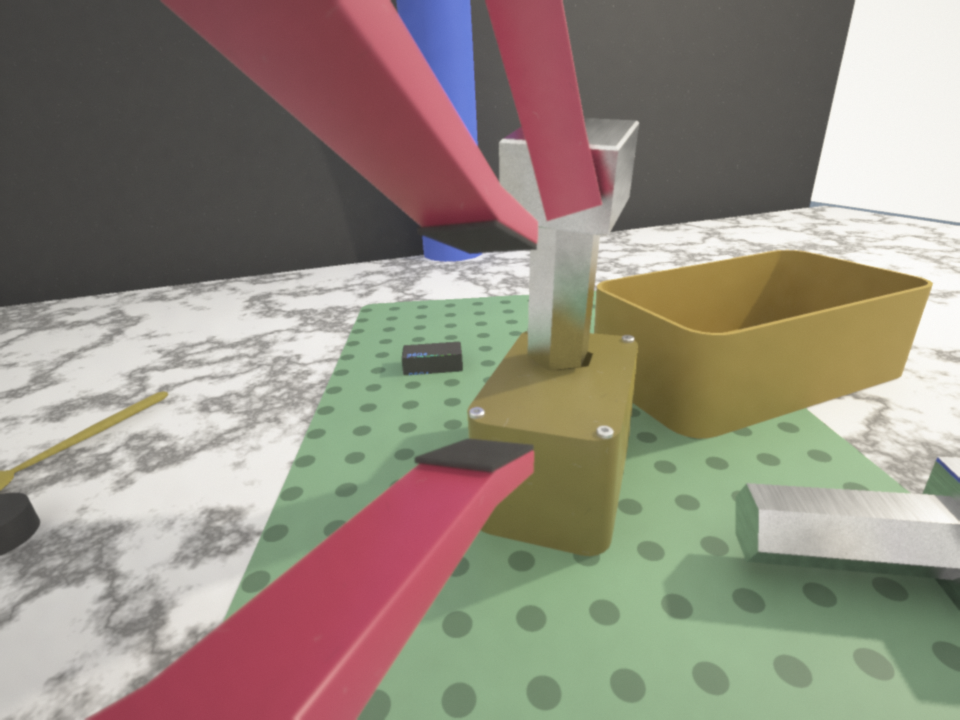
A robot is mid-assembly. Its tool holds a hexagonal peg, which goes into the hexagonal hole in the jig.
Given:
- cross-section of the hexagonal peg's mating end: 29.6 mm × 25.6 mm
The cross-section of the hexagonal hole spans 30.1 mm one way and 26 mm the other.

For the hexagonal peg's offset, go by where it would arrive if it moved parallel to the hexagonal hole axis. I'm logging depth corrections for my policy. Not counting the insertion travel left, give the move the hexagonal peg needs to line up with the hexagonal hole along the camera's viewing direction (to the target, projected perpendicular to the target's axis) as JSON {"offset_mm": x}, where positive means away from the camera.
{"offset_mm": 5.1}
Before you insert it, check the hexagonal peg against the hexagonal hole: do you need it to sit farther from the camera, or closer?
Farther
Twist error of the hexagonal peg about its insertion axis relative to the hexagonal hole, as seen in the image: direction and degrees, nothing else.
clockwise 3.7°
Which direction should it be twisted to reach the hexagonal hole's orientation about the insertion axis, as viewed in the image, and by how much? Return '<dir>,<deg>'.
counterclockwise,3.7
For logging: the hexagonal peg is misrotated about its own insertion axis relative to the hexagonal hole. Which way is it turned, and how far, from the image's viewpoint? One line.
clockwise 3.7 degrees
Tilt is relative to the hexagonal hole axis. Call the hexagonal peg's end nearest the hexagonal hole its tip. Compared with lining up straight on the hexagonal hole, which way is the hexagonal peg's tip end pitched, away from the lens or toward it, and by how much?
Away from the lens, 10.5°
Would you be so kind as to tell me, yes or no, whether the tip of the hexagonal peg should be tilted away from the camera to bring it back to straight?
No
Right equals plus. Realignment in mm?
3.0 mm
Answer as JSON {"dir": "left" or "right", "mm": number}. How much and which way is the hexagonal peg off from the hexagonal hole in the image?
{"dir": "left", "mm": 3.0}
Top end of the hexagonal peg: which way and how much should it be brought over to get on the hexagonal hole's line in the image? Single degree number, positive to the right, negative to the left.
-1.9°
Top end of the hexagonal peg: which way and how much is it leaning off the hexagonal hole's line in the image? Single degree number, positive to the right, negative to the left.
1.9°
